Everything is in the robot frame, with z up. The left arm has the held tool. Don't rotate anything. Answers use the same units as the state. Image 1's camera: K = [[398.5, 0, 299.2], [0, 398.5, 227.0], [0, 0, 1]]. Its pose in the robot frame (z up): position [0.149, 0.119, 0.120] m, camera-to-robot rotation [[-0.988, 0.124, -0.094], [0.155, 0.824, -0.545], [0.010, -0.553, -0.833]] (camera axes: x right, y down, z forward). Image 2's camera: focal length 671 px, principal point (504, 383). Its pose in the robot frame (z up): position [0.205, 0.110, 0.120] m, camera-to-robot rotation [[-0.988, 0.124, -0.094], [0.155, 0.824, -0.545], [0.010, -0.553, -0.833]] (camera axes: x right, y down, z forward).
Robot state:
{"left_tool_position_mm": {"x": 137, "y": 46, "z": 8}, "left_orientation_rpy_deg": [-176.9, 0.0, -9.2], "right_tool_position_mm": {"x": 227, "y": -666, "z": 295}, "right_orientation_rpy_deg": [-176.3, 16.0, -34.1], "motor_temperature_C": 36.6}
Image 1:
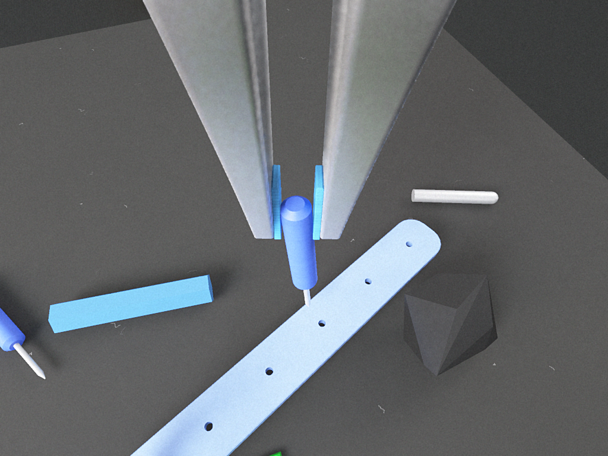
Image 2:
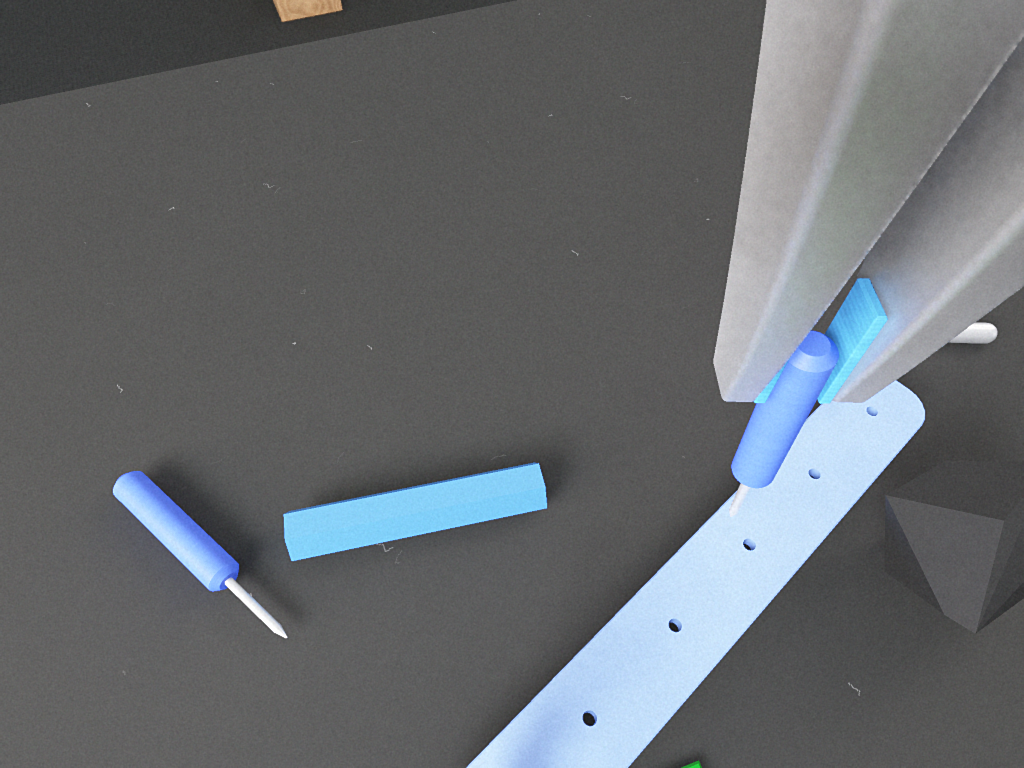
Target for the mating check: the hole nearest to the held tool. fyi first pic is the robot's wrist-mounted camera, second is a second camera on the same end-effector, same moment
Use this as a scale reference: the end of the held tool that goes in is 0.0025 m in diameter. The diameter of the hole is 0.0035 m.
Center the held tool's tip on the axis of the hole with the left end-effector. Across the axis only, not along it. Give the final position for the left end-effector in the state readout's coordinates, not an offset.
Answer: {"x": 132, "y": 52, "z": 8}
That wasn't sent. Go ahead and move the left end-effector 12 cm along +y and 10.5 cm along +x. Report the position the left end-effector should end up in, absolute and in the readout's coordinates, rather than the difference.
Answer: {"x": 242, "y": 166, "z": 8}
